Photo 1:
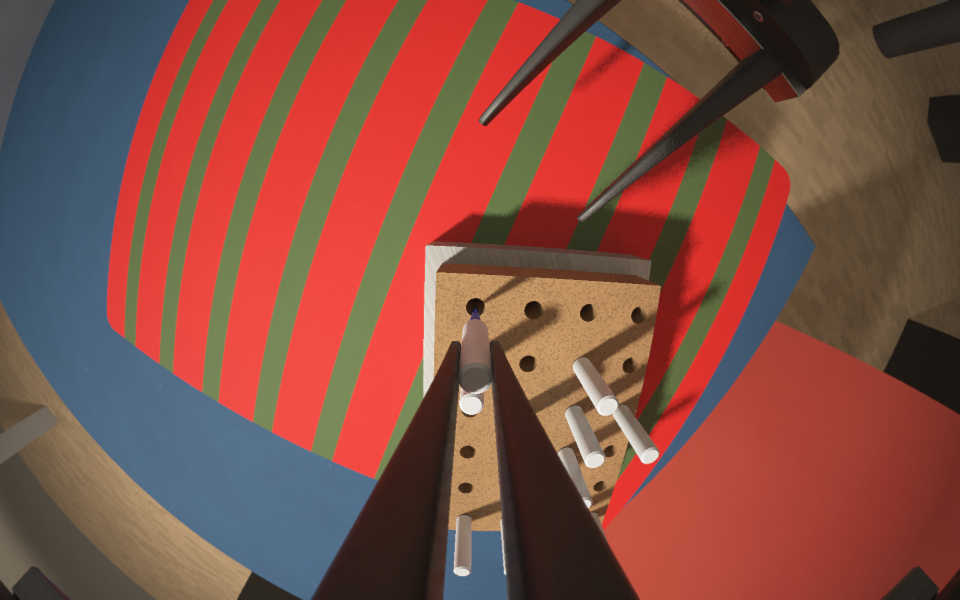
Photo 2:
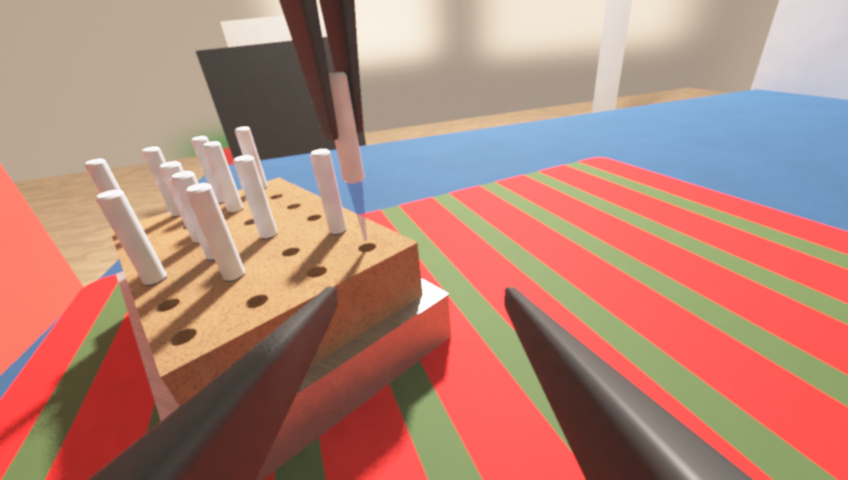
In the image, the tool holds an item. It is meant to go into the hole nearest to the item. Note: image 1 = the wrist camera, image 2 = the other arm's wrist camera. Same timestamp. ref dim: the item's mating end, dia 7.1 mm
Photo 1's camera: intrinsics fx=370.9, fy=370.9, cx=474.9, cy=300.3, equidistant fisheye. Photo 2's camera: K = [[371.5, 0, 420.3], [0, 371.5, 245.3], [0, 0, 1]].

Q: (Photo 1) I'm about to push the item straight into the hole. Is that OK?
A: Yes. It's lined up and straight, so push it straight in.
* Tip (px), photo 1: (475, 309)
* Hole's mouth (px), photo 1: (475, 307)
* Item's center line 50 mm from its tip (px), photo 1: (475, 348)
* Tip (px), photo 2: (365, 240)
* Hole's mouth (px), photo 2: (367, 247)
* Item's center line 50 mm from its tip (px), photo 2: (345, 137)
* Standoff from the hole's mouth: 4.0 mm
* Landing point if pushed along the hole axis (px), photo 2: (367, 247)
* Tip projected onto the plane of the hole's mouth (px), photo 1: (475, 307)
